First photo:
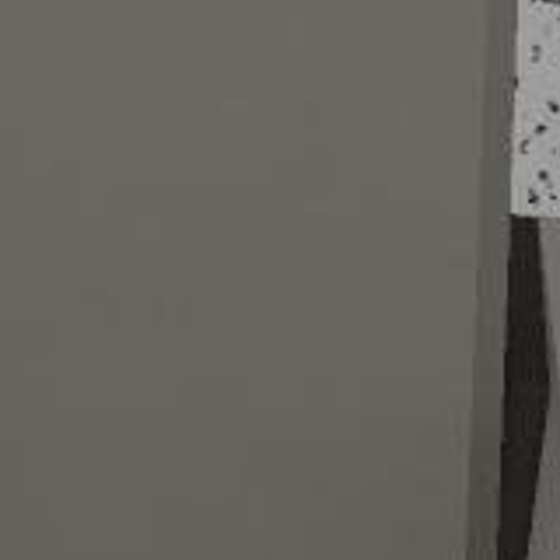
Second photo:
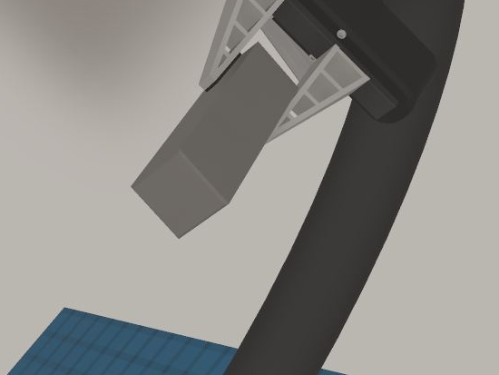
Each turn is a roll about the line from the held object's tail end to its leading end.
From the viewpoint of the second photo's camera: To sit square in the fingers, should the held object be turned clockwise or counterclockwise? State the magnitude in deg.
counterclockwise, 5°

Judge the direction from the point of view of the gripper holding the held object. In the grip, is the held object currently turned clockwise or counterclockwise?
counterclockwise

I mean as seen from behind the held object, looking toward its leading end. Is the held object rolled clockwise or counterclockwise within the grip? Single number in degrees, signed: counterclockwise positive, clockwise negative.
5

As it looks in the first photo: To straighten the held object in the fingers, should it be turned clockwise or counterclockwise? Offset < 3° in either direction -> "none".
clockwise
